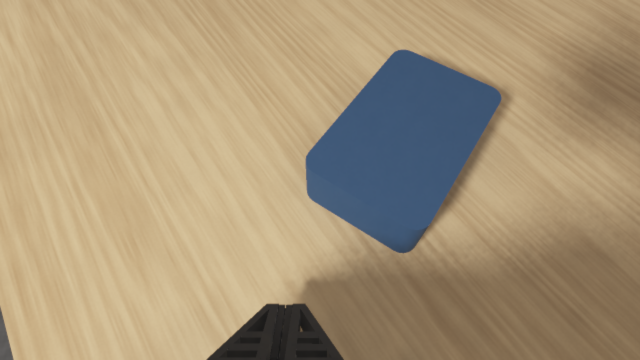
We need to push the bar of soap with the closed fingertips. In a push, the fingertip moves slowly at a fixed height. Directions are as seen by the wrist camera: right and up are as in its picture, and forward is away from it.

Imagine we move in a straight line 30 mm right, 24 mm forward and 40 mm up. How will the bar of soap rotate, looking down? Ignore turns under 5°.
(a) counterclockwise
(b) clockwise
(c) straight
c

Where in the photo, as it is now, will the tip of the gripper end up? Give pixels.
(367, 188)

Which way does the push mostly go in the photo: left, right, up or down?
up
